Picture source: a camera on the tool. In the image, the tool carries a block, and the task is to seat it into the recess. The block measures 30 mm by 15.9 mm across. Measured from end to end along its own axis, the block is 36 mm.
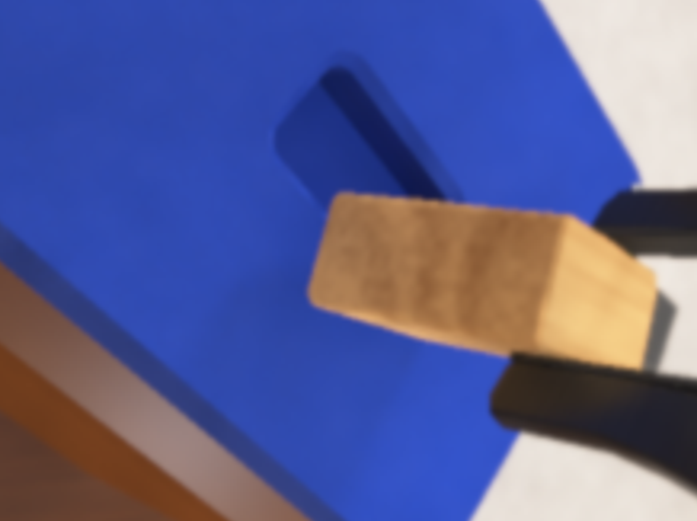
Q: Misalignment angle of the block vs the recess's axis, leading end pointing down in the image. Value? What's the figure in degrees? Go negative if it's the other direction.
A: -5
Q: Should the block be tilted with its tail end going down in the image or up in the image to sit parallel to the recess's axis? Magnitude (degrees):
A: Up, 5°
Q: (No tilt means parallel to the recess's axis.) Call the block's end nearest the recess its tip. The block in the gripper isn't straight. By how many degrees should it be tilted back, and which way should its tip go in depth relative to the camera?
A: 11°, tip away from the camera
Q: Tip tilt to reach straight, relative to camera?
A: 11° away from the camera.
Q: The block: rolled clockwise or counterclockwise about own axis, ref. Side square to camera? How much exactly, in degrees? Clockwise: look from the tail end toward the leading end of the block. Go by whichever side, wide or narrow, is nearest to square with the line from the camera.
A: Clockwise, 8°
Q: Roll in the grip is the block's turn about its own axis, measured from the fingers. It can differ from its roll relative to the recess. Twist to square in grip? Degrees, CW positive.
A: +26°
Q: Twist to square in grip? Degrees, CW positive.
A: +26°
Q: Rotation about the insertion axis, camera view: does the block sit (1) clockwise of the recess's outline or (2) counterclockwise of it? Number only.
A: 2
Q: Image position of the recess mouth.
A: [377, 177]
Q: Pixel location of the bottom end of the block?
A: [385, 271]
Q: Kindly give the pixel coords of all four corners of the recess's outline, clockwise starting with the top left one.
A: [347, 54], [463, 209], [404, 293], [272, 139]
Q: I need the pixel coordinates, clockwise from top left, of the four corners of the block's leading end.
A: [334, 193], [450, 248], [428, 337], [305, 298]
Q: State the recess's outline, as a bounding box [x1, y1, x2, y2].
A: [272, 54, 463, 293]
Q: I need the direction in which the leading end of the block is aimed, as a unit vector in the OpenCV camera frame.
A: [-0.82, -0.11, 0.56]
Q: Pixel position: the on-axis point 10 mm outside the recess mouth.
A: [420, 175]
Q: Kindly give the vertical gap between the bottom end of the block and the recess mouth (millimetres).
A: 4.0 mm
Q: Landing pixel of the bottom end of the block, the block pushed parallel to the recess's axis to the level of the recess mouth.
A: [368, 270]
